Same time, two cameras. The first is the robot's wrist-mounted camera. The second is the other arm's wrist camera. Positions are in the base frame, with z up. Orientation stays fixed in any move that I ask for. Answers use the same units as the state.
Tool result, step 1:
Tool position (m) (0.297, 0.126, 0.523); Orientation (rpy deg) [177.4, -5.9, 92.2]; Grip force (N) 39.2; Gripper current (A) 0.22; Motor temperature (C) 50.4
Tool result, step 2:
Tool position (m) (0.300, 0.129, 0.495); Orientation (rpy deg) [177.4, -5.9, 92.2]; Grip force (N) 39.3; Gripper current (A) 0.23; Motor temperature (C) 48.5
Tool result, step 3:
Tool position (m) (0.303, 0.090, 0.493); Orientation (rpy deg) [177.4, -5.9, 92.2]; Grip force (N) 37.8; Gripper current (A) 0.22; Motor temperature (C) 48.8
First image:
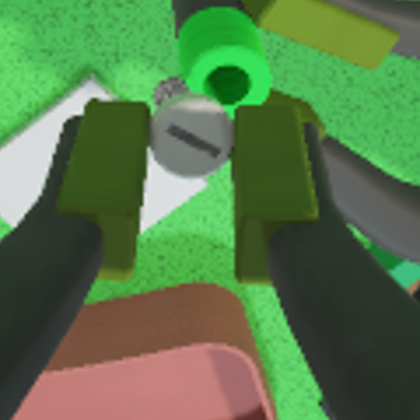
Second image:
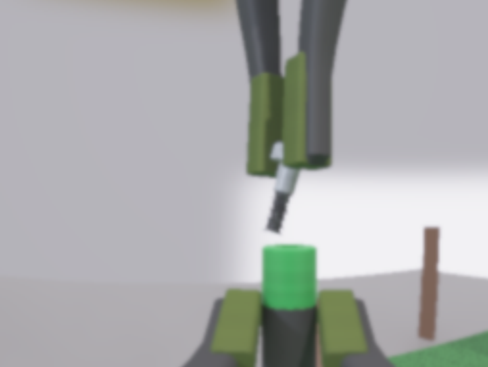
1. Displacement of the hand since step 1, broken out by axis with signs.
(0.006, -0.036, -0.030)
